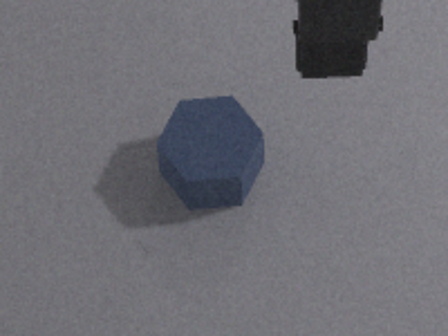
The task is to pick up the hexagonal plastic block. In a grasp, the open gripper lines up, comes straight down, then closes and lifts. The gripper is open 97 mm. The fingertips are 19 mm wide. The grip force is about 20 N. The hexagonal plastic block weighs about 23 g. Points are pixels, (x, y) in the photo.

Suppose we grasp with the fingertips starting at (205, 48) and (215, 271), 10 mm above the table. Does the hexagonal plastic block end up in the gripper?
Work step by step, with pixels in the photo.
Way in: clear.
The fingers overlap it by 14 mm from their tips.
Width at the pads: 35 mm
Once gripped, the pads press on it head-on.
Weight: about 23 g
Center of mass: (210, 153), 0 mm horizontally from the middle of where it's gripped
The pads can hold that.
Answer: Yes.
